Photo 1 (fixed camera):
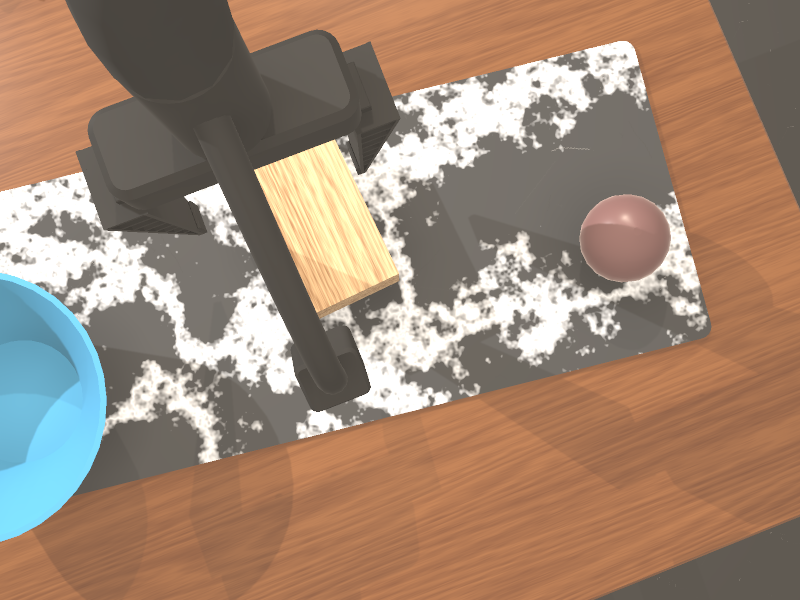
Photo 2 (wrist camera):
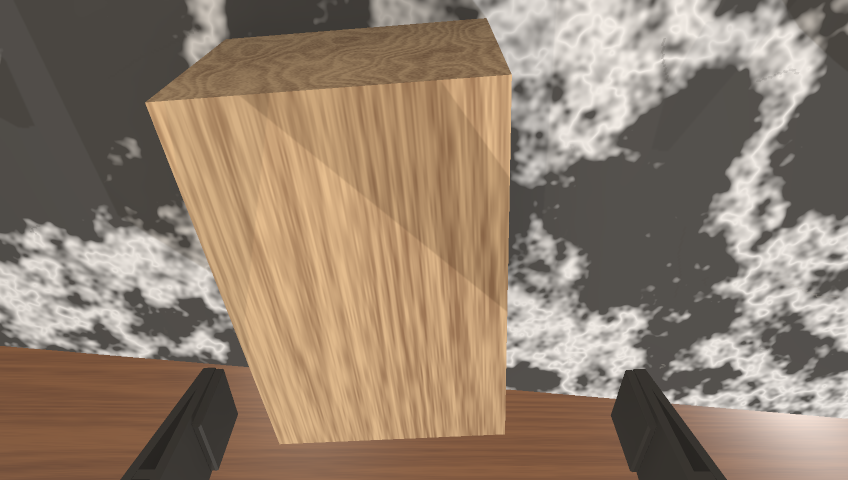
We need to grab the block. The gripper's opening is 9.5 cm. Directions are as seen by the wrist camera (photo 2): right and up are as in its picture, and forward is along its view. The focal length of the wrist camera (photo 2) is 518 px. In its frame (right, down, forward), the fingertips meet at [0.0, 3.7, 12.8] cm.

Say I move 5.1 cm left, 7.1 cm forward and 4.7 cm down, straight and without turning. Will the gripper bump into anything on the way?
No.

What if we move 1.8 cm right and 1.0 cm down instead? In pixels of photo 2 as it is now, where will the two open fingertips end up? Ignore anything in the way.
[304, 430] and [690, 432]

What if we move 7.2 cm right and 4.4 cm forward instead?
[497, 352] and [784, 353]
